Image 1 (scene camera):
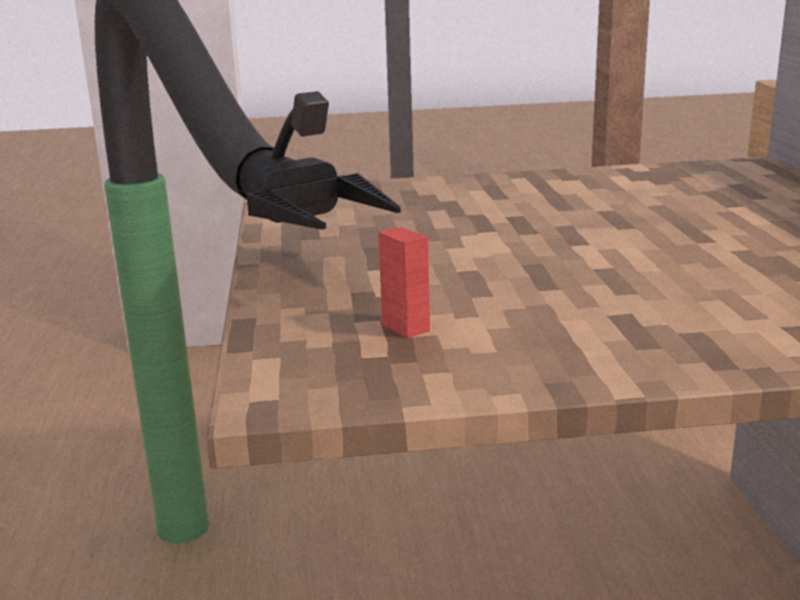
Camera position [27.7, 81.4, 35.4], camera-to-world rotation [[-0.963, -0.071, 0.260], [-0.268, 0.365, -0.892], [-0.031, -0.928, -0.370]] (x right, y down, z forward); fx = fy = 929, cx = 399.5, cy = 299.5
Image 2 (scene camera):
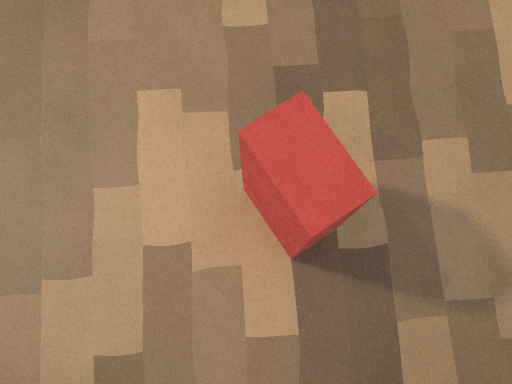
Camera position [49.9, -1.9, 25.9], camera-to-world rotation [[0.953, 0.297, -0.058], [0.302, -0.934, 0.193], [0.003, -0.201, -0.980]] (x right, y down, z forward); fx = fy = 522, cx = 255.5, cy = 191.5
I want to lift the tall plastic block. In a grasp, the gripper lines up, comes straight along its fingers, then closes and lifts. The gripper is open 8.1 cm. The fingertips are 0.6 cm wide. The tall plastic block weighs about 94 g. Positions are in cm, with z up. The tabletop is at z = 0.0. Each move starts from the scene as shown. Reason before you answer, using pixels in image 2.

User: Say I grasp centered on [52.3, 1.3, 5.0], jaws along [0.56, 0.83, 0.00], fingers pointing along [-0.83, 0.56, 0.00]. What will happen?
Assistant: Open fingertips: [257, 305] and [411, 179]
Their height above the table: 5.0 cm
Way in: clear.
Between the pads: nothing. They close 0.4 cm short of it.
Answer: The fingers miss it, and close on air.

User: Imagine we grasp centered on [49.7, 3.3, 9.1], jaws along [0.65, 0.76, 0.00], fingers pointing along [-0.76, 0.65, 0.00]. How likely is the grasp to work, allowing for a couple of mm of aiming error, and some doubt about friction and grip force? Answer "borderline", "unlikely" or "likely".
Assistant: Open fingertips: [192, 209] and [395, 87]
Their height above the table: 9.1 cm
Way in: clear.
The fingers overlap it by 2.8 cm from their tips.
Width at the pads: 2.6 cm
Once gripped, the pads press on it head-on.
Weight: about 94 g
Center of mass: [295, 190]
The pads can hold that.
Answer: likely
